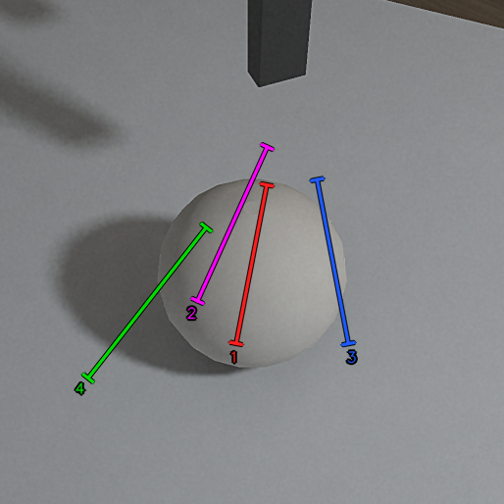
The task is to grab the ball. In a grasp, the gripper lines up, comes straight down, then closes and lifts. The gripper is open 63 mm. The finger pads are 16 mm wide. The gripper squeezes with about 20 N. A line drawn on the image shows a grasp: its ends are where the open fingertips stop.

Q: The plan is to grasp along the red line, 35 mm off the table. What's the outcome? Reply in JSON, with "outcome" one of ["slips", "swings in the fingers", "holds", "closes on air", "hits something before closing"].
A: {"outcome": "holds"}
